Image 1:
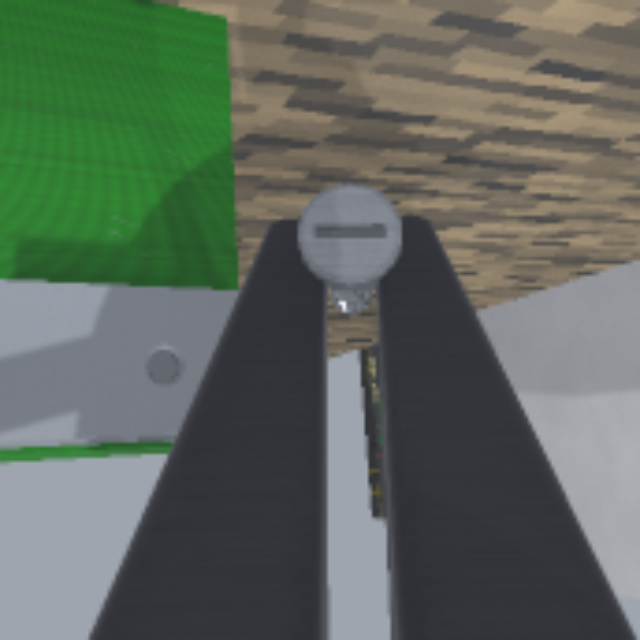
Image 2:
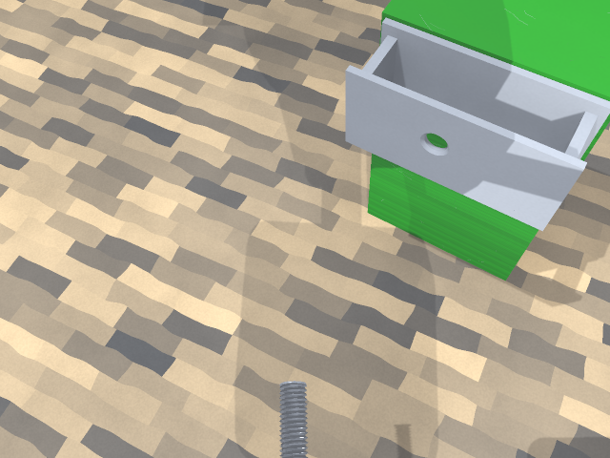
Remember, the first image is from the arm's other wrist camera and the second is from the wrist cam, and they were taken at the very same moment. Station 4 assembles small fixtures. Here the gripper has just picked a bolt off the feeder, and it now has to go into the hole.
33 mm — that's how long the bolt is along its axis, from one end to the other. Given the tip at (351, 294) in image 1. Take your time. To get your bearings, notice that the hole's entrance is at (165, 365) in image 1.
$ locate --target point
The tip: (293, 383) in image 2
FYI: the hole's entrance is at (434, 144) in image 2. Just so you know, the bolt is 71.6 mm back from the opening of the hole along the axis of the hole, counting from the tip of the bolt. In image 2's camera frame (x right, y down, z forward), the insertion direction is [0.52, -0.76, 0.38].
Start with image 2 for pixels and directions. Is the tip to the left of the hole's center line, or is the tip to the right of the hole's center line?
right
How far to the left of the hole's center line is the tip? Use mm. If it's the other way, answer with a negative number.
-1.3
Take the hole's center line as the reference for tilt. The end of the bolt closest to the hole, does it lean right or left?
It leans left.
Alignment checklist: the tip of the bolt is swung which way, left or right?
left
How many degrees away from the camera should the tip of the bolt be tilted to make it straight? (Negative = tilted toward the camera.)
-6°
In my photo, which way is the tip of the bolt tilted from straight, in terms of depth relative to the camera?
Away from the camera
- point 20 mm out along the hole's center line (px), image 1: (206, 350)
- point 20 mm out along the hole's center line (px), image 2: (399, 201)
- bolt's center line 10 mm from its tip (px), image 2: (293, 432)
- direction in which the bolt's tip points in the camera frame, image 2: [-0.03, -0.89, 0.45]
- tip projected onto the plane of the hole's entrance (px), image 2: (438, 147)
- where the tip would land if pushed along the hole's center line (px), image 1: (159, 363)
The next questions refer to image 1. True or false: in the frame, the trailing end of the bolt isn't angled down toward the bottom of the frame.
True
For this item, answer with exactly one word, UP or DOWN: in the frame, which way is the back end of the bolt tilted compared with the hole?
UP
